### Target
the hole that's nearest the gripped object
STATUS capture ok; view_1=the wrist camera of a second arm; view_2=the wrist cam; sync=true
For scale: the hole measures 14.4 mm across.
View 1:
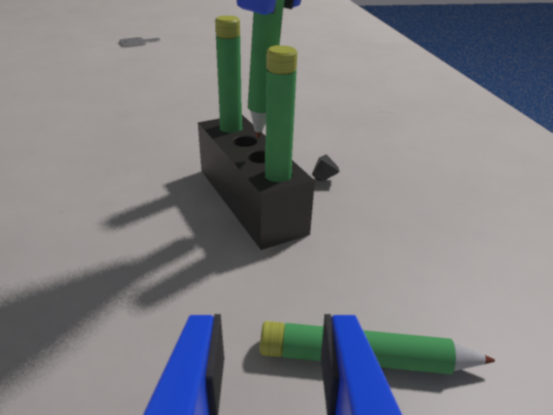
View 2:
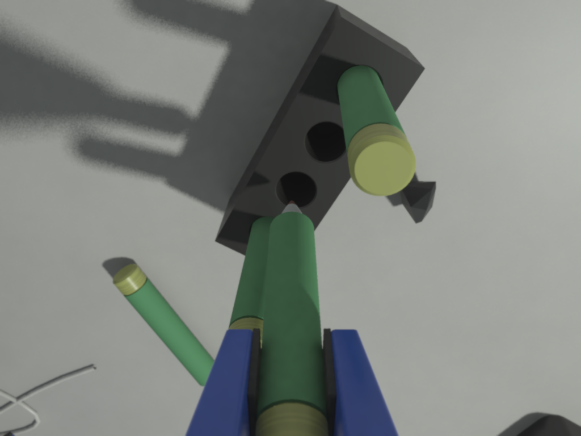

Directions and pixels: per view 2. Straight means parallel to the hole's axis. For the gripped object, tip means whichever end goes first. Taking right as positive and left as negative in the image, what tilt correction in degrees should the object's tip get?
2.8°

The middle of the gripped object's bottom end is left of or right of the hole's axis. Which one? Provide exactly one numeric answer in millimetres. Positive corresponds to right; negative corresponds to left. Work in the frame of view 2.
-1.0

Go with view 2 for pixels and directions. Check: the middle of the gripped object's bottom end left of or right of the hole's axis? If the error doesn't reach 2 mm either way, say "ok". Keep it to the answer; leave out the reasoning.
ok

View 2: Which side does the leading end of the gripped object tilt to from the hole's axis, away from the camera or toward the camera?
Toward

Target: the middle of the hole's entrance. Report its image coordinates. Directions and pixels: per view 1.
(260, 156)

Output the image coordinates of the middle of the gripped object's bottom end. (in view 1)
(258, 137)

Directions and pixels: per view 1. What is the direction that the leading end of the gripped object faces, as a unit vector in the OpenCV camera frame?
[-0.09, 0.82, 0.57]

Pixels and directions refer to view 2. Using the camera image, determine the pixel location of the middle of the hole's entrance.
(295, 190)

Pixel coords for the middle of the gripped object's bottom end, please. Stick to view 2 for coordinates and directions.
(291, 202)

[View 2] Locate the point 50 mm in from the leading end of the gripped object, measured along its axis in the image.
(291, 303)

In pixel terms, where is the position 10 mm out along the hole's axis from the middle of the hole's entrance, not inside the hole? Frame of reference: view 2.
(294, 203)

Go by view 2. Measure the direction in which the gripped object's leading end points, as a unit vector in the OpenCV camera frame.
[0.00, -0.54, 0.84]

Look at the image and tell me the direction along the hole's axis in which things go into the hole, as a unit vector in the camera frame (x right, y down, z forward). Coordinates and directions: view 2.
[0.05, -0.49, 0.87]

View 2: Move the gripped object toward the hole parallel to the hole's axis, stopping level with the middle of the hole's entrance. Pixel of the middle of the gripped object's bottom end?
(293, 187)

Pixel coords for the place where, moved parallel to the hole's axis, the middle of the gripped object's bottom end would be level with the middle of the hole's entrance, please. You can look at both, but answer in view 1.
(258, 156)

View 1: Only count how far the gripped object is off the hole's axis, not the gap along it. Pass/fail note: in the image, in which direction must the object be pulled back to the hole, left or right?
Right

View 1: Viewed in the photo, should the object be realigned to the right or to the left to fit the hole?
Right
